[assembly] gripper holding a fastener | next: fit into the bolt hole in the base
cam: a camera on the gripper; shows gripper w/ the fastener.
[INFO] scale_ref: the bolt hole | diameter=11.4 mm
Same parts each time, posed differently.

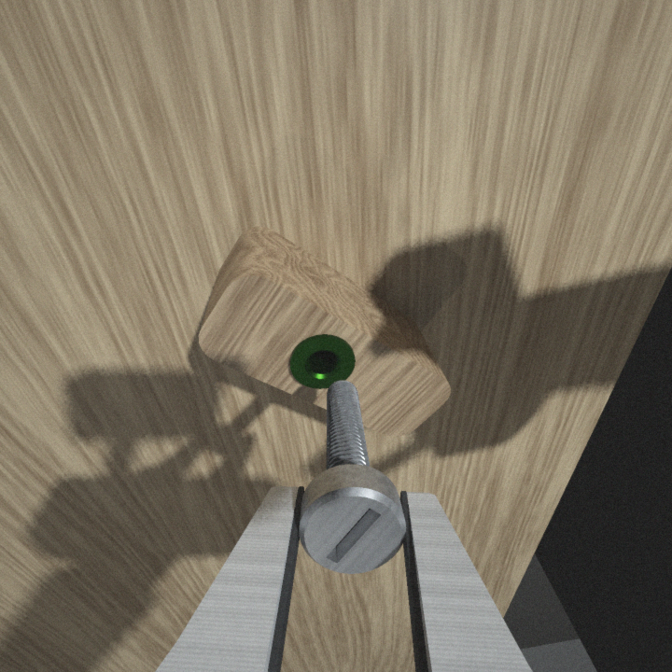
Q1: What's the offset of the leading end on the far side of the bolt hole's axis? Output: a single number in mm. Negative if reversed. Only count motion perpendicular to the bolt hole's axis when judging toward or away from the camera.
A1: -5.3

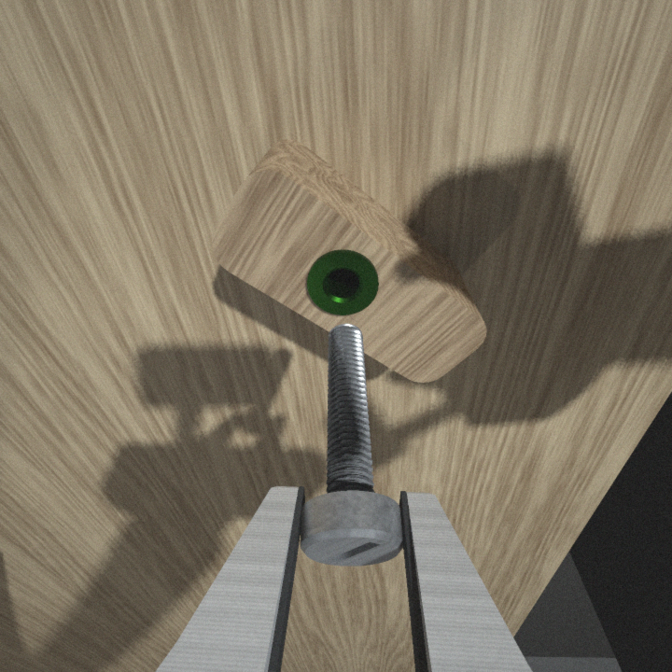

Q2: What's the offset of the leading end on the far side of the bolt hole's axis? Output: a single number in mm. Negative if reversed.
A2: 1.2

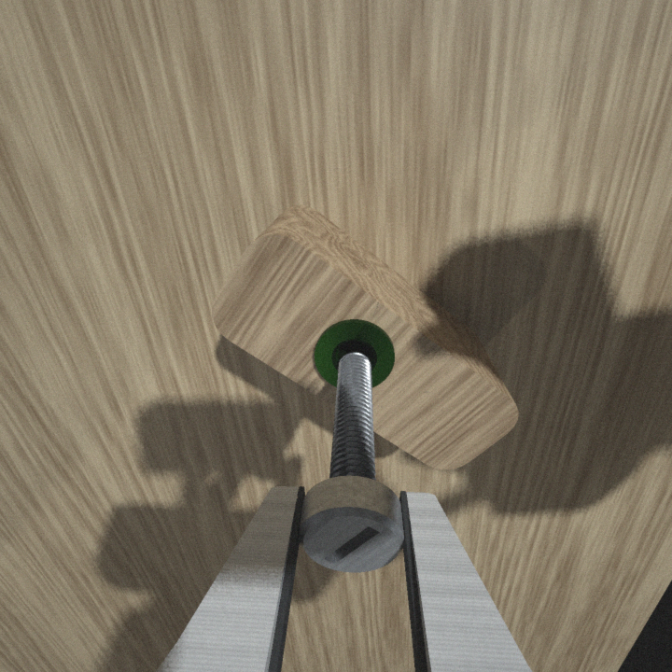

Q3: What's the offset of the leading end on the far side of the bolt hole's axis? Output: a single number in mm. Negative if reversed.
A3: 2.1

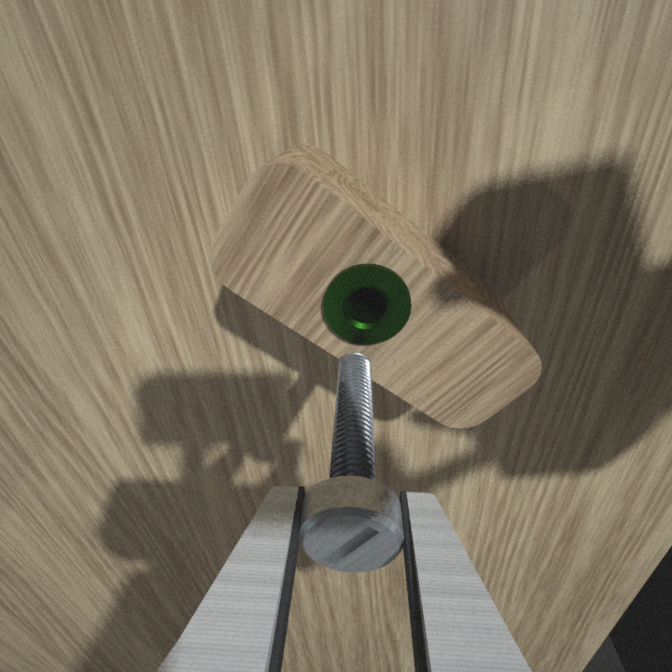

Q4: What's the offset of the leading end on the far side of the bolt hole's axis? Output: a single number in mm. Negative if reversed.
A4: 19.5

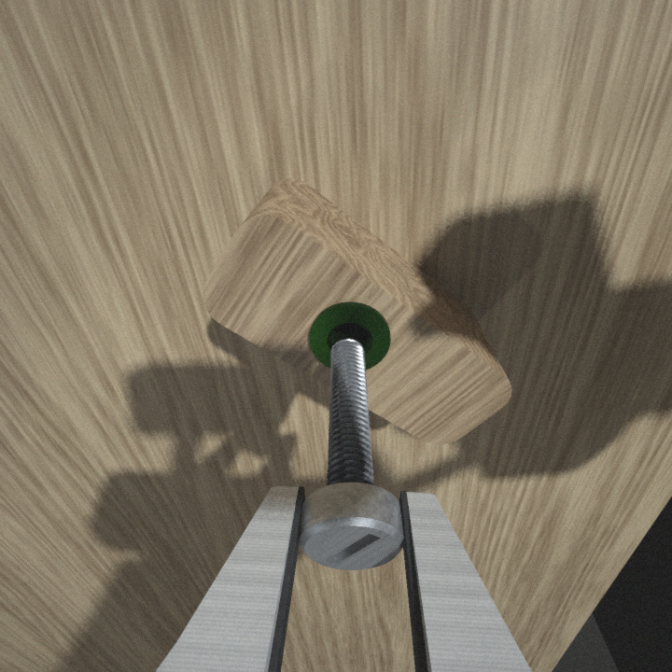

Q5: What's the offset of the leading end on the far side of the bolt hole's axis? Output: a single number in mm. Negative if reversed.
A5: 1.9

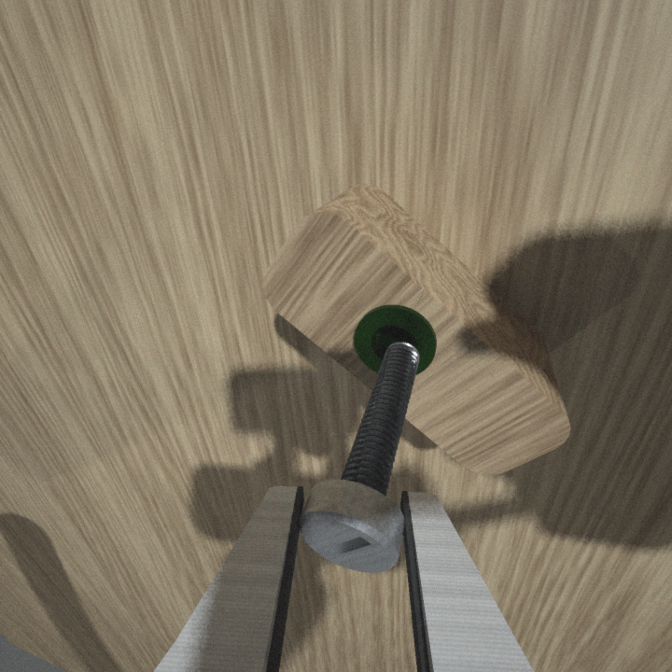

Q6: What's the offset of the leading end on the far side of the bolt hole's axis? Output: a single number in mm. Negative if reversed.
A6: 0.5

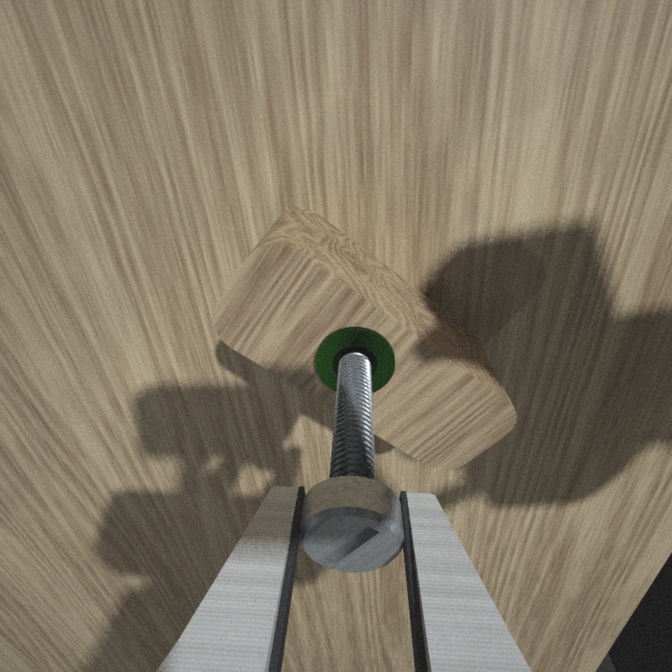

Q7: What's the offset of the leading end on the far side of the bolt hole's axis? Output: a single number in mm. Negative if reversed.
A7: 0.0

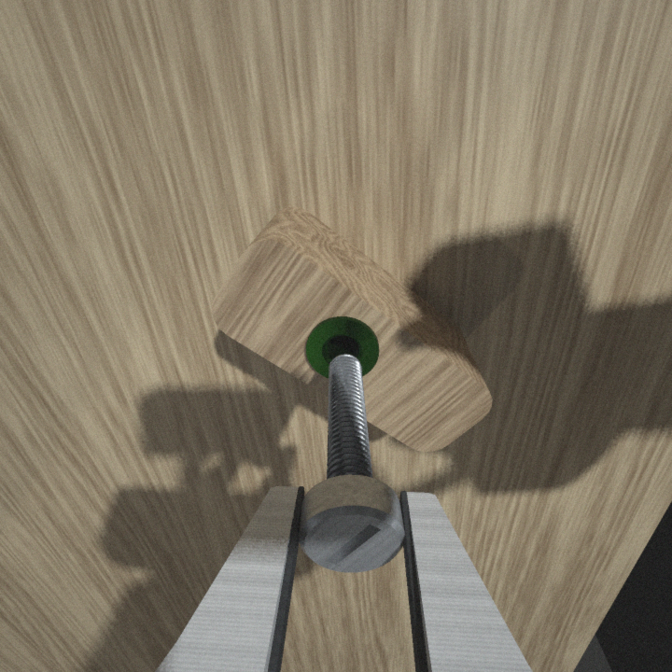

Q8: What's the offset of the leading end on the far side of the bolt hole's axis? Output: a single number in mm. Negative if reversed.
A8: -1.4
